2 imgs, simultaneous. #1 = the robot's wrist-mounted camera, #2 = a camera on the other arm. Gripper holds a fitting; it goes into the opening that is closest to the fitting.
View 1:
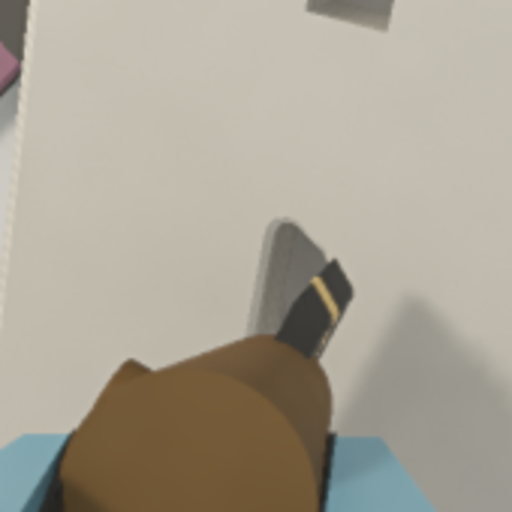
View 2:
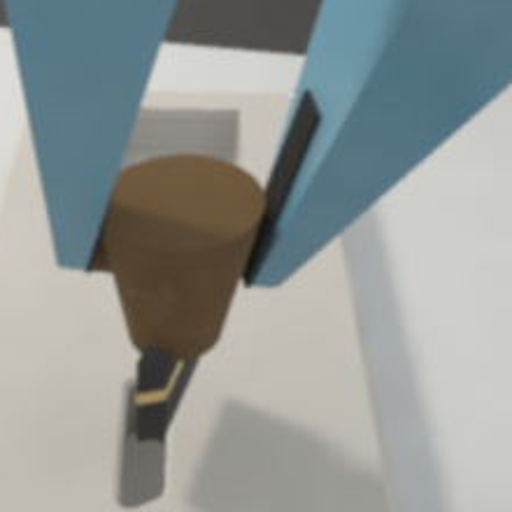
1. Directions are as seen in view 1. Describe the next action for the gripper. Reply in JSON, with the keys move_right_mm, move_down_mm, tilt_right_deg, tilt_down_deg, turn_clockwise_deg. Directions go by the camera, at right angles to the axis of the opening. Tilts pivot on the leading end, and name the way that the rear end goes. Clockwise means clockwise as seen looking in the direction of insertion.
{"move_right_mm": -4.8, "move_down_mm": 1.7, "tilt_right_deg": 0, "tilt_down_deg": 0, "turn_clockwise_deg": -15}
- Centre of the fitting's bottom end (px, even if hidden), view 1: (299, 362)
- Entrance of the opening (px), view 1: (279, 348)
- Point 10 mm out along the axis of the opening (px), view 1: (253, 380)
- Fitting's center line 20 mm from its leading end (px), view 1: (241, 436)
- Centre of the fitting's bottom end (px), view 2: (172, 392)
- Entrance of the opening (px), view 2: (144, 438)
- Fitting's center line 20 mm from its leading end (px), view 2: (176, 289)
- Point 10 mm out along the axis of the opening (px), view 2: (145, 392)
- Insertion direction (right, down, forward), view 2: [0.01, 0.76, 0.66]
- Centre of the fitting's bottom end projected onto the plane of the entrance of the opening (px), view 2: (171, 428)
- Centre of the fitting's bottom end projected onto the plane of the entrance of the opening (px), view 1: (318, 337)
